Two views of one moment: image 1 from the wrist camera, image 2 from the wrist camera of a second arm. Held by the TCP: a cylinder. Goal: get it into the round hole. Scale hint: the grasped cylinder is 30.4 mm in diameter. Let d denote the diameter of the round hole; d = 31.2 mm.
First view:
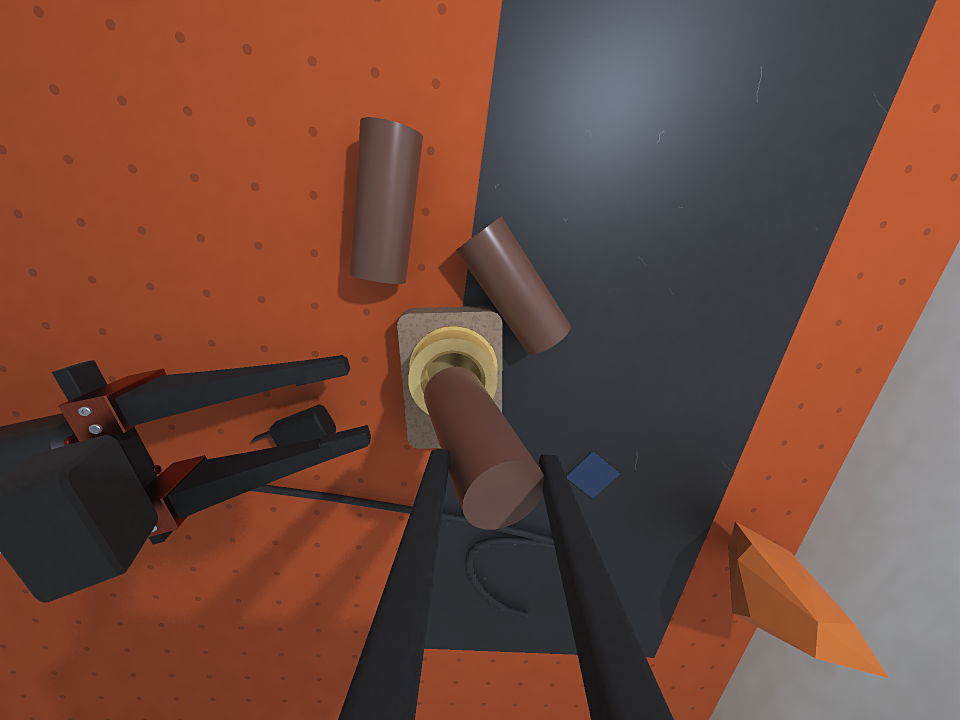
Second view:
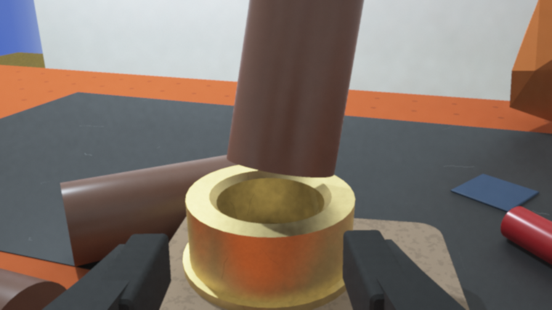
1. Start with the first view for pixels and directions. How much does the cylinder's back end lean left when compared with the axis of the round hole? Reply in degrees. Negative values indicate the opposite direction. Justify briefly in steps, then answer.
Tip at (452, 393)
50 mm back along its center line: (483, 453)
If it were straight, that would be at (450, 445)
The difference has a component of 33.7 px right
At about 2.54 px/mm, that's 33.7 / 2.54 = 13.3 mm
Its back end leans asin(13.3 / 50) = 15° that way, so its tip points left
So: -15

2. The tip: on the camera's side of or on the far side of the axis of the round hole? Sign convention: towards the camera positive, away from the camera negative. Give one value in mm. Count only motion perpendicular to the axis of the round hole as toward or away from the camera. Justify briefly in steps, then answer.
The first view: tip at (452, 393), round hole at (453, 381)
The second view: tip at (280, 165), round hole at (270, 193)
Let g be the gap along the axis, d the offset away from the first view's camera, and s the offset to the right in the first view
s ≈ 0.1 mm
In the first view it looks 6.0 mm out along the axis: 0.37 g + 0.93 d = 6.0
In the second view it looks 7.9 mm out along the axis: 0.9 g - 0.1 d + 0.43 s = 7.9
Solving: g = 9.0 mm, d = 2.9 mm
So: -2.9

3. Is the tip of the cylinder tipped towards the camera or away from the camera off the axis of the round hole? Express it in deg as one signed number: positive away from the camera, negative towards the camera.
-6
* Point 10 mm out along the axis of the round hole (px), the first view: (452, 388)
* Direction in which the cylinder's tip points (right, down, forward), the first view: [-0.31, -0.40, 0.86]
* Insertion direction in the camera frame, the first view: [-0.05, -0.32, 0.95]
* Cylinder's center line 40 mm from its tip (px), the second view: (303, 21)
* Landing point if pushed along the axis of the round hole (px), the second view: (280, 194)
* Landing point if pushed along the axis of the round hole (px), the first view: (453, 386)
